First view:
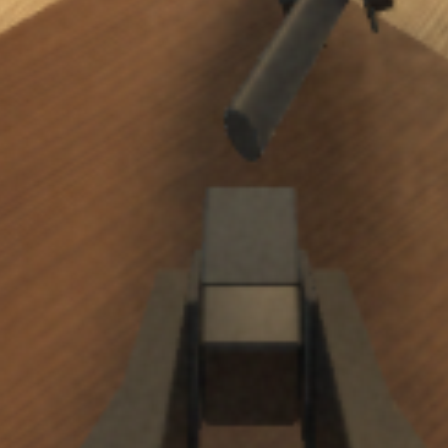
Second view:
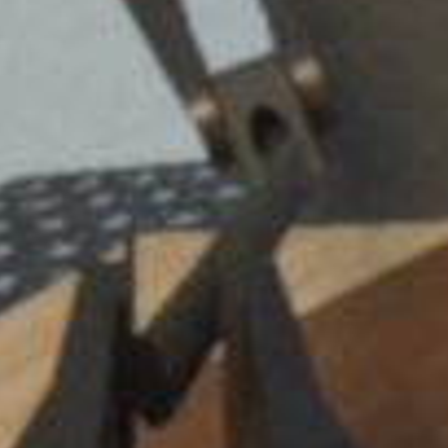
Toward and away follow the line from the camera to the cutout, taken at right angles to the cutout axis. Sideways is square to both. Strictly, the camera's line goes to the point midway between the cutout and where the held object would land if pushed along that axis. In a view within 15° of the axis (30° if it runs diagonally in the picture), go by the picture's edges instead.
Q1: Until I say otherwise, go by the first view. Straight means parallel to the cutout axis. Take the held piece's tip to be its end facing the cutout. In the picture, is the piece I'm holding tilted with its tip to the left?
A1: Yes
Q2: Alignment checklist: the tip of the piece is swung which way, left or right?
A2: left
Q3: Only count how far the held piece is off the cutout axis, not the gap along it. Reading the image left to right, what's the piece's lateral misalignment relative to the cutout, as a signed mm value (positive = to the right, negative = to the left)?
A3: -1.3 mm
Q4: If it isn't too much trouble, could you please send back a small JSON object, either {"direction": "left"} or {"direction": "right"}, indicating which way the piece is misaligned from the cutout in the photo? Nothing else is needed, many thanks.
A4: {"direction": "left"}
